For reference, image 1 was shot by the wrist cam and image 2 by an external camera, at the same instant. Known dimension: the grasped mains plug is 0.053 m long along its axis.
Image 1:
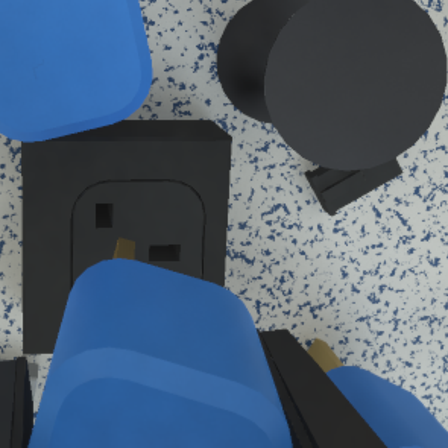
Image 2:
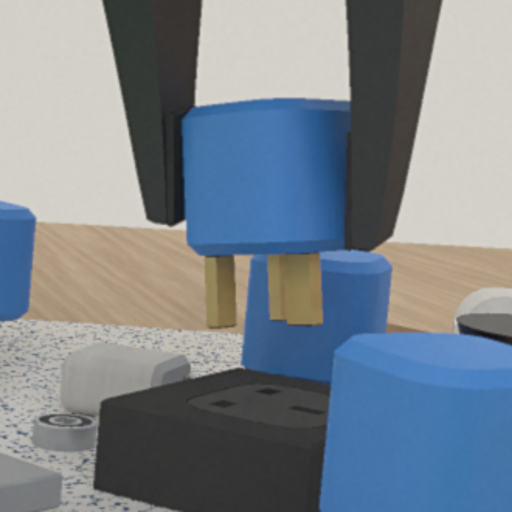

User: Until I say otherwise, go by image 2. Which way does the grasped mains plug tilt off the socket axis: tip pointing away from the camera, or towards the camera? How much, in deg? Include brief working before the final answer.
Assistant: If it were straight, the grasped mains plug would be seen about 81° from end-on
It's seen about 86° from end-on
Its back end leans 86 - 81 = 5° away from the camera, so its tip points towards the camera
Answer: Towards, 5 degrees
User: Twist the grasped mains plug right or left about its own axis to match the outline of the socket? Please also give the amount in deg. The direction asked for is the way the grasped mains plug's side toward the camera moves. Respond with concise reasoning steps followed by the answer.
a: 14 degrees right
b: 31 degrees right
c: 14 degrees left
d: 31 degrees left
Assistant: Across its tip, its midline runs from (248, 323) to (317, 325)
Matched to the socket, that would run from (241, 324) to (323, 324)
So it's rolled about 14° left
Answer: a
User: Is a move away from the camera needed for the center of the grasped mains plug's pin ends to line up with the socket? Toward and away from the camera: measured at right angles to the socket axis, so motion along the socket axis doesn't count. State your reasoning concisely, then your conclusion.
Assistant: Image 2: tip at (281, 324), socket at (280, 404)
Image 1: tip at (149, 302), socket at (137, 253)
Let g be the gap along the axis, d the offset away from image 2's camera, and s the offset to the right in image 2
s ≈ -1.4 mm
In image 2 it looks 19.0 mm out along the axis: 0.98 g + 0.21 d = 19.0
In image 1 it looks 11.7 mm out along the axis: 0.45 g - 0.88 d - 0.16 s = 11.7
Solving: g = 20.0 mm, d = -2.8 mm
Answer: Yes
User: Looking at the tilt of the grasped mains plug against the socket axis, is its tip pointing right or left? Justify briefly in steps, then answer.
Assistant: Tip at (281, 324)
50 mm back along its center line: (274, 119)
If it were straight, that would be at (301, 119)
The difference has a component of 27.4 px left
At about 4.13 px/mm, that's 27.4 / 4.13 = 6.6 mm
Its back end leans asin(6.6 / 50) = 8° that way, so its tip points right
Answer: Right
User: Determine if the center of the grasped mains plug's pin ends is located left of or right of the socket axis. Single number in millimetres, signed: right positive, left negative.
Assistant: -1.4
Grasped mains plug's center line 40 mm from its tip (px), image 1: (150, 423)
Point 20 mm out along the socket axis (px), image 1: (149, 290)
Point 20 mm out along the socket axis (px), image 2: (287, 323)
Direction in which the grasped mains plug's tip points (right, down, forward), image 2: [0.04, 1.00, -0.03]
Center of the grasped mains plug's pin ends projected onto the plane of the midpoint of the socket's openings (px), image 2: (274, 406)
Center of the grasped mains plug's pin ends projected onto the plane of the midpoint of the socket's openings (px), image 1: (137, 263)
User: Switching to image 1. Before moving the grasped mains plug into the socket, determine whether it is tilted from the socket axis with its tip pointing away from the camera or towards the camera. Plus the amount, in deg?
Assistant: Away, 3 degrees
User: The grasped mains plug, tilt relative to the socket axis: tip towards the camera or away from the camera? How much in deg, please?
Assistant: Away, 3 degrees
